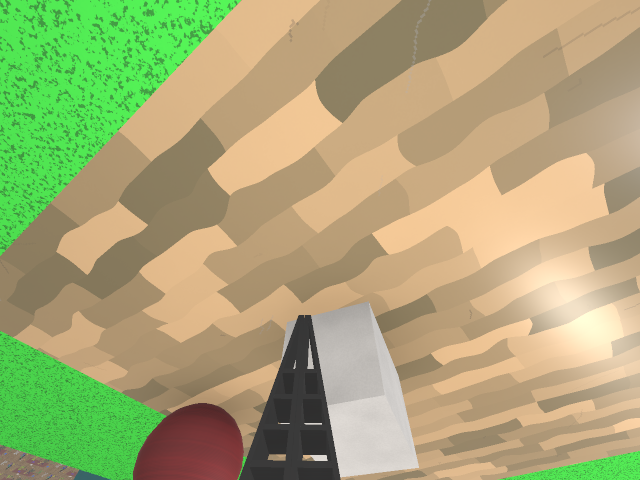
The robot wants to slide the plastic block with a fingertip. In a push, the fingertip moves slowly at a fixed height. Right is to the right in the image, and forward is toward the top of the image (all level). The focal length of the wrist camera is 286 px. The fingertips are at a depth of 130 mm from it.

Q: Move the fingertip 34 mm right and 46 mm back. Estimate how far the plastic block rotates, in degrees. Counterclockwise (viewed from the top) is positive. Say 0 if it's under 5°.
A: -23

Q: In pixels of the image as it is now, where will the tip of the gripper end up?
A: (370, 383)

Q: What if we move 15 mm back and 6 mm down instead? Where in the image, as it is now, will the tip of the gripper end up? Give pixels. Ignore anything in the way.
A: (307, 334)

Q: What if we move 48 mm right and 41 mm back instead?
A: (397, 378)

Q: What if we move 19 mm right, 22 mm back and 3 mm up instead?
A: (345, 359)

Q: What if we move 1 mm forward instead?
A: (305, 322)

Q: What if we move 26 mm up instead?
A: (300, 379)

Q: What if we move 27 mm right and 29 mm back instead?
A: (359, 363)

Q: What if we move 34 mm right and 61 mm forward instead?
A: (400, 201)

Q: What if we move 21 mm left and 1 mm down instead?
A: (258, 321)
